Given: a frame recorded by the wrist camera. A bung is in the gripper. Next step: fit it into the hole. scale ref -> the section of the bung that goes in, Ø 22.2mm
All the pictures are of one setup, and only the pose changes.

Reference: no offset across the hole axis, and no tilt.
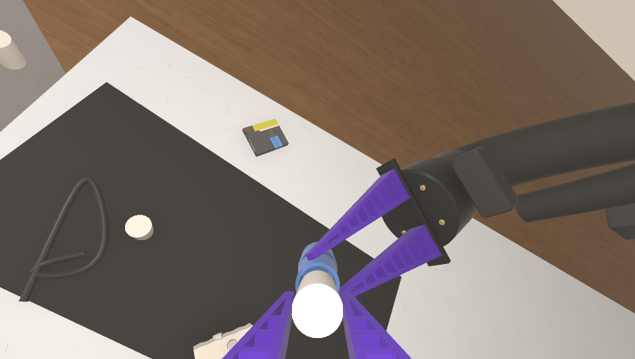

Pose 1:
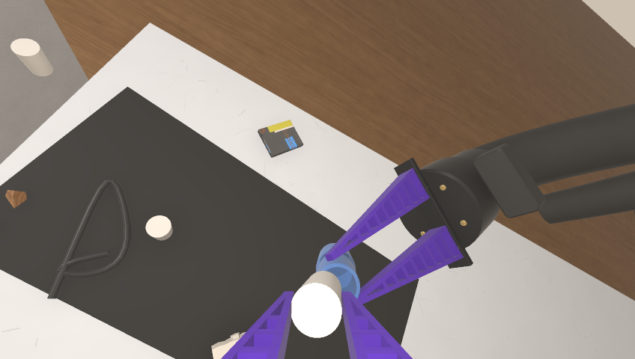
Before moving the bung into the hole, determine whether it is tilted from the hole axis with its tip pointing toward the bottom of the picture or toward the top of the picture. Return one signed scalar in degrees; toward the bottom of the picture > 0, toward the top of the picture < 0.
0

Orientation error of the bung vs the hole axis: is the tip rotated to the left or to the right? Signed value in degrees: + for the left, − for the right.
-4

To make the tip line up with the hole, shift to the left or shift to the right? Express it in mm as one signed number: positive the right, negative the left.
8.2
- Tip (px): (323, 289)
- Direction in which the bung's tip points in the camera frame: [0.12, 0.14, 0.98]

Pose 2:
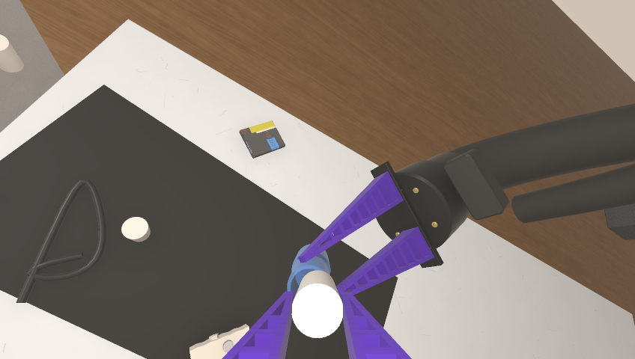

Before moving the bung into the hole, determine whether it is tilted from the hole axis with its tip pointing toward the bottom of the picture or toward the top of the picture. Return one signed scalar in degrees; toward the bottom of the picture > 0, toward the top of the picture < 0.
0

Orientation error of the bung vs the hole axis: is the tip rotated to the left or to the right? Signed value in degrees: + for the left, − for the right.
0

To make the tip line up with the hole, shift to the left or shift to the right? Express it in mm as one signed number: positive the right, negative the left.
-5.3
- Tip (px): (317, 288)
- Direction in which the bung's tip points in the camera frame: [0.00, 0.12, 0.99]

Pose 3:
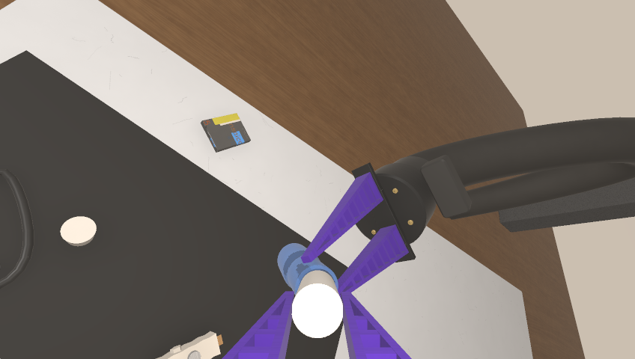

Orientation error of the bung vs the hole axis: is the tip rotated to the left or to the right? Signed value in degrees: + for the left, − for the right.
-14

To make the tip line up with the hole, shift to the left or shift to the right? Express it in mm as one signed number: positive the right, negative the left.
1.8
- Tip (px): (317, 288)
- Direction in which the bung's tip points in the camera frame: [0.00, 0.12, 0.99]

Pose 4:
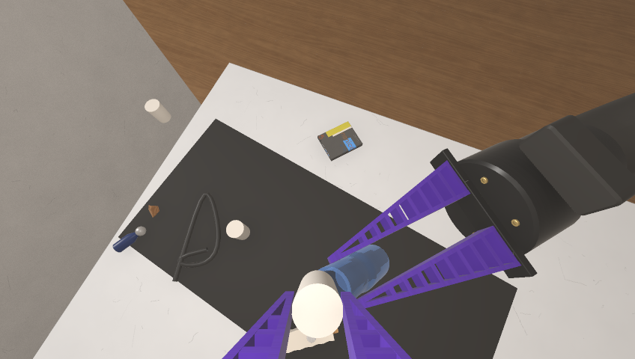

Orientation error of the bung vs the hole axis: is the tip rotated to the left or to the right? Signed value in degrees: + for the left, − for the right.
27

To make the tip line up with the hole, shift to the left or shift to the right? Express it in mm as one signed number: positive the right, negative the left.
2.5
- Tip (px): (317, 288)
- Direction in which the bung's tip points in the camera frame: [0.00, 0.12, 0.99]

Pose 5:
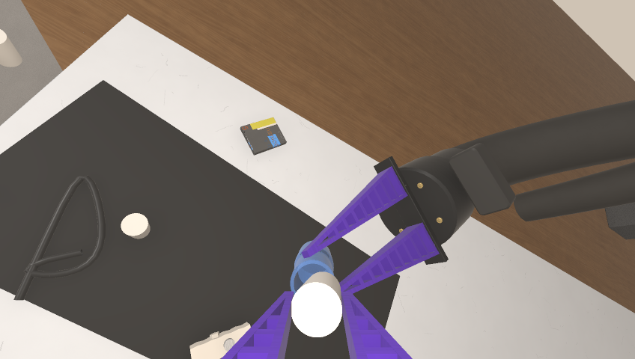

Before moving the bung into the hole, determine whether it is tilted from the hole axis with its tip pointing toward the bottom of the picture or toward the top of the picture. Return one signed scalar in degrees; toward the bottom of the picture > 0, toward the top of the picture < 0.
2

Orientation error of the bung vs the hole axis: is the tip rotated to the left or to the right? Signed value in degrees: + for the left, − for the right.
-6

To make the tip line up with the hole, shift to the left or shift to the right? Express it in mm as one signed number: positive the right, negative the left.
-6.0
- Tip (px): (322, 290)
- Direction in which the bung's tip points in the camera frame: [0.11, 0.16, 0.98]
